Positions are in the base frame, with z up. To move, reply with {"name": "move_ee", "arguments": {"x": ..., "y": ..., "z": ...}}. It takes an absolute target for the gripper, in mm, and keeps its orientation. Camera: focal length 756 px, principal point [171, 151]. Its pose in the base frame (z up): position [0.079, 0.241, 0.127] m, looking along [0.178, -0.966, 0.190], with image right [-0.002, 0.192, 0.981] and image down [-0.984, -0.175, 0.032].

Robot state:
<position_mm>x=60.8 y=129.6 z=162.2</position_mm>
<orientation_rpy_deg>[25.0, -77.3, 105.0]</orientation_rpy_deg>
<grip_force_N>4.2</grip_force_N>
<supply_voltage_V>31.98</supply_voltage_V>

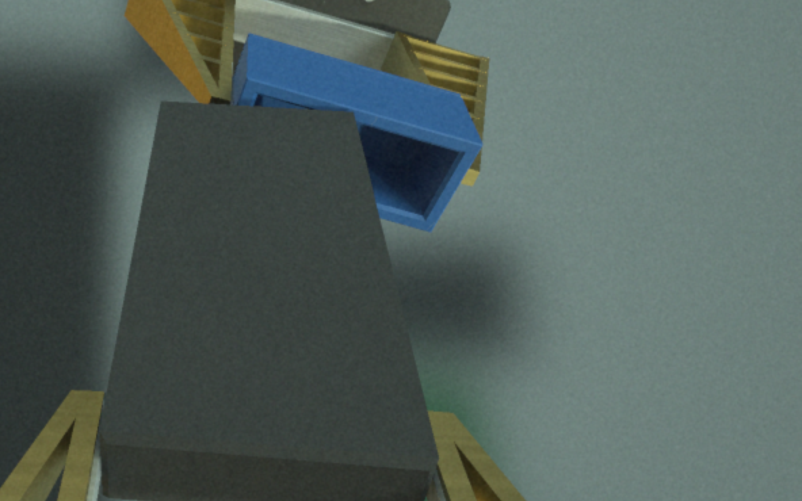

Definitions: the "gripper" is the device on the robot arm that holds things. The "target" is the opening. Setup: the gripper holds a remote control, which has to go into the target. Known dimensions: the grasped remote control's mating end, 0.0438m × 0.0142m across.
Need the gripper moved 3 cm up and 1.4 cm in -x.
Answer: {"name": "move_ee", "arguments": {"x": 46.8, "y": 129.6, "z": 192.2}}
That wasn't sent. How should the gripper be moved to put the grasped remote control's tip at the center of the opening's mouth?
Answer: {"name": "move_ee", "arguments": {"x": 54.5, "y": 130.1, "z": 184.1}}
